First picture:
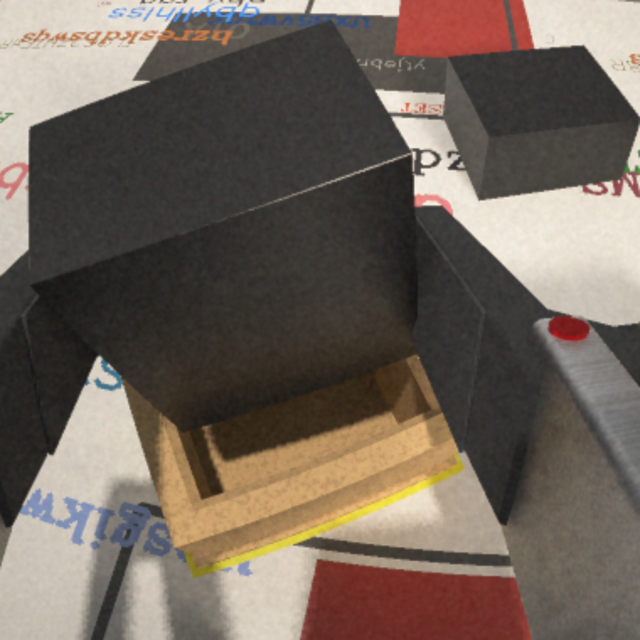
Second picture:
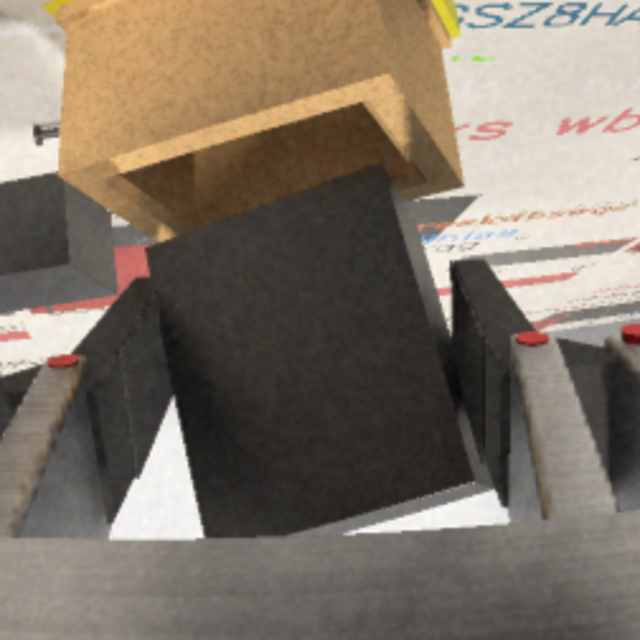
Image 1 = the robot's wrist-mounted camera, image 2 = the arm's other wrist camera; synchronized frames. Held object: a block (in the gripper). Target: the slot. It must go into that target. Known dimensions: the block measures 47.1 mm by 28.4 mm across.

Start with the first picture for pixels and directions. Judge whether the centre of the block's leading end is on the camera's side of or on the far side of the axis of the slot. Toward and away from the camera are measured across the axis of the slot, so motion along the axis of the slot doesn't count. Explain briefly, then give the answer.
The first picture: leading end at (280, 333), slot at (291, 387)
The second picture: leading end at (284, 229), slot at (268, 180)
Let g be the gap along the axis, d the offset away from the first picture's camera, and s the offset to the right in the first picture
s ≈ -1.5 mm
In the first picture it looks 11.0 mm out along the axis: 0.31 g + 0.95 d + 0.02 s = 11.0
In the second picture it looks 9.6 mm out along the axis: 0.89 g + 0.46 d + 0.05 s = 9.6
Solving: g = 5.9 mm, d = 9.7 mm
=> Far side
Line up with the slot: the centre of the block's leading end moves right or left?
Right
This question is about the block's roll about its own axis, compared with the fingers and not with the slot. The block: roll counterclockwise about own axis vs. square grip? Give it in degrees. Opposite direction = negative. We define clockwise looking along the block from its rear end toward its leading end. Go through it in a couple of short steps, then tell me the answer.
Across its leading end, its midline runs from (169, 369) to (391, 293)
Square in the fingers, that would run from (168, 343) to (398, 319)
So it's rolled about 14° counterclockwise
=> 14
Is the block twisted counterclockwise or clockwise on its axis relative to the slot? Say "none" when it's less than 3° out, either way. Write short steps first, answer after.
Across its leading end, its midline runs from (169, 369) to (391, 293)
Matched to the slot, that would run from (172, 378) to (387, 285)
So it's rolled about 5° clockwise
=> Clockwise
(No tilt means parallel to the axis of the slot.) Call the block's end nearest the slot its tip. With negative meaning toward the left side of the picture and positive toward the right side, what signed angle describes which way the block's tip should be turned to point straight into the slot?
-9°
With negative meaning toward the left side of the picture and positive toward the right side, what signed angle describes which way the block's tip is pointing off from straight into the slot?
+9°
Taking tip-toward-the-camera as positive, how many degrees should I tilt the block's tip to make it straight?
-3 degrees
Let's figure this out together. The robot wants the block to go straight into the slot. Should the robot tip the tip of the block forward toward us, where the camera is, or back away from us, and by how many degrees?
Back away from us, 3 degrees.
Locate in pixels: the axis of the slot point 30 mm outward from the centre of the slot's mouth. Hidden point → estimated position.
(288, 328)
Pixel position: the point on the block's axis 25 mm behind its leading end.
(251, 270)
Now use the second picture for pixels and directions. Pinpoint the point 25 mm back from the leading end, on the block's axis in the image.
(315, 351)
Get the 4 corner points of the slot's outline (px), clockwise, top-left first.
(114, 181), (361, 108), (416, 181), (195, 238)
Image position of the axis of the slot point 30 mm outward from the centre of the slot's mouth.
(278, 333)
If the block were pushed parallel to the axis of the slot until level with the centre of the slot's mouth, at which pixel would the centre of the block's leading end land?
(282, 202)
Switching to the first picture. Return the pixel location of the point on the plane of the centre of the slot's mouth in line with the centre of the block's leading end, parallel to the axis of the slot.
(281, 344)
